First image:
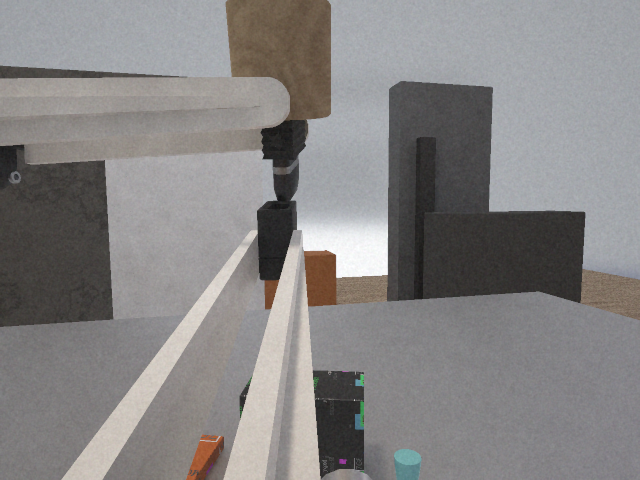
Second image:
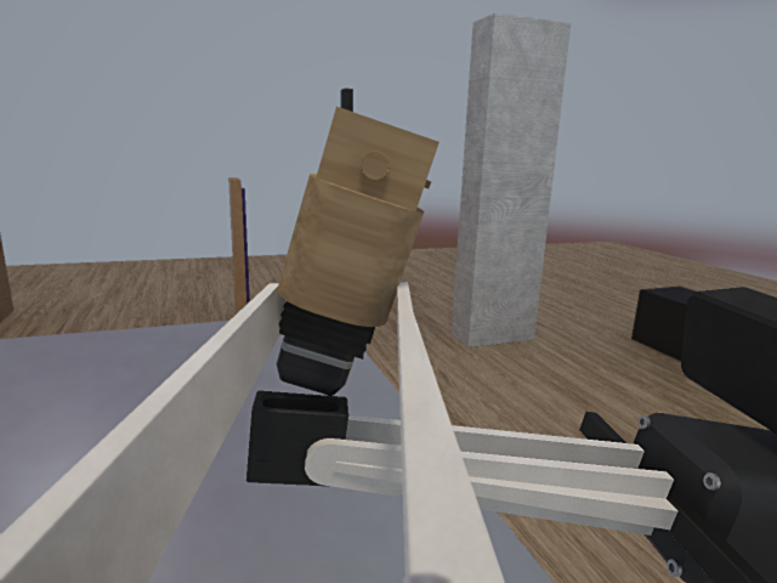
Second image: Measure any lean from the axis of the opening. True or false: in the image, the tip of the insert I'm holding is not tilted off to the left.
False
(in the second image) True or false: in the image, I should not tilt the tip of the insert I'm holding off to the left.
True
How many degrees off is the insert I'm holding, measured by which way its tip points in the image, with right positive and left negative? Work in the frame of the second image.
-10°
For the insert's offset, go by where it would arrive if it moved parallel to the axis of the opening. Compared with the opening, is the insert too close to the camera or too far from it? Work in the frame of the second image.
Too far
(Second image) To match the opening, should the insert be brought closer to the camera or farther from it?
Closer
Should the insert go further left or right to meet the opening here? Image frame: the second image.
left
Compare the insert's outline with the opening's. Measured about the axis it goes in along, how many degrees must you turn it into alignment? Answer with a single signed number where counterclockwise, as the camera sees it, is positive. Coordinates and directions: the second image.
+7 degrees
